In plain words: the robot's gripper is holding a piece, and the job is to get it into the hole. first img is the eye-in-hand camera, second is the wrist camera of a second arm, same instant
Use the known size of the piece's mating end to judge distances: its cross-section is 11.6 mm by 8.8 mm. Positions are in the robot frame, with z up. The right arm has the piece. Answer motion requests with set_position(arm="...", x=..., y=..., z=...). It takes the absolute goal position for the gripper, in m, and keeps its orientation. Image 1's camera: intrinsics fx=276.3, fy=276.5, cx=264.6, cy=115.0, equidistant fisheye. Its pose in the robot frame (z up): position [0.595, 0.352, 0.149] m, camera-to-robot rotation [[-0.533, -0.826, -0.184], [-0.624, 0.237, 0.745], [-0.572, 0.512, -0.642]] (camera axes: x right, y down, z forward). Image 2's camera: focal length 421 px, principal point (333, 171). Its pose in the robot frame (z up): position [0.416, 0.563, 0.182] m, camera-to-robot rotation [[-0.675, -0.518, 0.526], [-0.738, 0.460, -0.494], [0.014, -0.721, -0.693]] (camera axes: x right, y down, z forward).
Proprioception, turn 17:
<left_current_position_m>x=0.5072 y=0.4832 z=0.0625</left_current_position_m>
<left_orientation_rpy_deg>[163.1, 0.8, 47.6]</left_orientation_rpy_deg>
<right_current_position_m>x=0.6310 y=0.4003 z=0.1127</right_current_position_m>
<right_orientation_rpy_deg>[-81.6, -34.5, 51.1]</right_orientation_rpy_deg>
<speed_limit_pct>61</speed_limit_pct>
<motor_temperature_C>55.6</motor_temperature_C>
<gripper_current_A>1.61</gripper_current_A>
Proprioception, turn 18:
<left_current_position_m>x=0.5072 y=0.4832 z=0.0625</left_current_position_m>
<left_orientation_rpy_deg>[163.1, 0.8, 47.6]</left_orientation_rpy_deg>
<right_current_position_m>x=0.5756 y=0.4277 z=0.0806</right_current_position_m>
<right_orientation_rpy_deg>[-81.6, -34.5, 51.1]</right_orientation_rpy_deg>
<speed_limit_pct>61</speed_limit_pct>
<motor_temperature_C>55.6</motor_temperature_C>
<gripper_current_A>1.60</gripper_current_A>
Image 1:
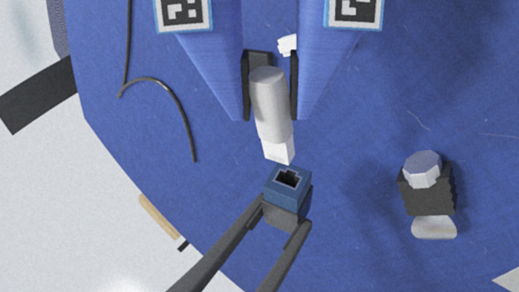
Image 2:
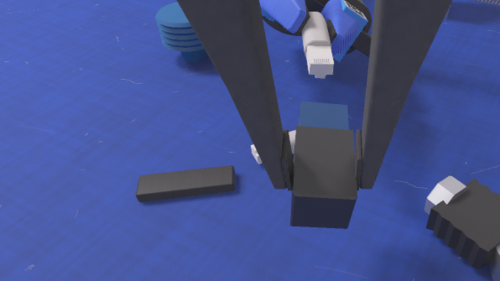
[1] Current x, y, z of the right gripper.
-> x=0.5756 y=0.4277 z=0.0806

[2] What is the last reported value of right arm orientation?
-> [-81.6, -34.5, 51.1]

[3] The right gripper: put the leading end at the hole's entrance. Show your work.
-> Now at x=0.5756 y=0.4277 z=0.0806
Move by x=-0.0202 y=0.0176 z=-0.0096
x: 0.5756 - 0.0202 = 0.5554
y: 0.4277 + 0.0176 = 0.4453
z: 0.0806 - 0.0096 = 0.0710
Final answer: set_position(arm="right", x=0.5554, y=0.4453, z=0.0710)
